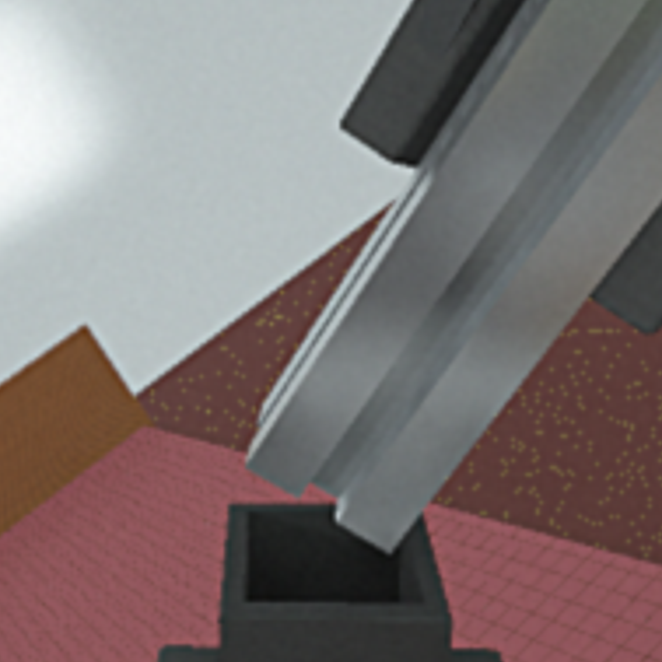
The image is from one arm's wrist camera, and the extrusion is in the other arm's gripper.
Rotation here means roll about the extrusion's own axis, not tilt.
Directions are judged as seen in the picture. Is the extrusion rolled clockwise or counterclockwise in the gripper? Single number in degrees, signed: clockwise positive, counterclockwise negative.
-24
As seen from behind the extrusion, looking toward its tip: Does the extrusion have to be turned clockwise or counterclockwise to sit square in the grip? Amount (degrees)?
clockwise, 24°
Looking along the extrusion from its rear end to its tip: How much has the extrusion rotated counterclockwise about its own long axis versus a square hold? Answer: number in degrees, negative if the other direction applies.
24
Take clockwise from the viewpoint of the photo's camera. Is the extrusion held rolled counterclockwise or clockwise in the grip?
counterclockwise
